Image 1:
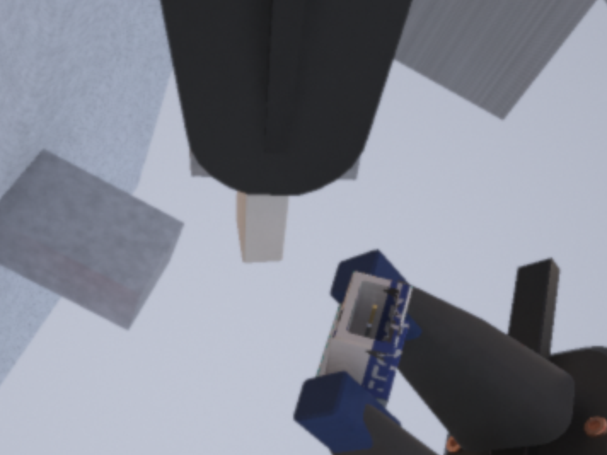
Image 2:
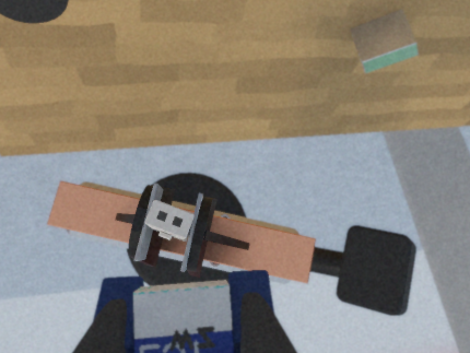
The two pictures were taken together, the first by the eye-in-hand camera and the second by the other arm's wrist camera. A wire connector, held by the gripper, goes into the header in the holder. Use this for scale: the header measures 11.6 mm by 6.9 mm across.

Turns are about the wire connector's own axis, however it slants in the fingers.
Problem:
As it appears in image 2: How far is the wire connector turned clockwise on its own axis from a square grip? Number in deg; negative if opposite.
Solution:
7
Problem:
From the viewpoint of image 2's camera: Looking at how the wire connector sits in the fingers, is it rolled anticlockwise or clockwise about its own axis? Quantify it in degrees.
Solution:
Clockwise, 7°
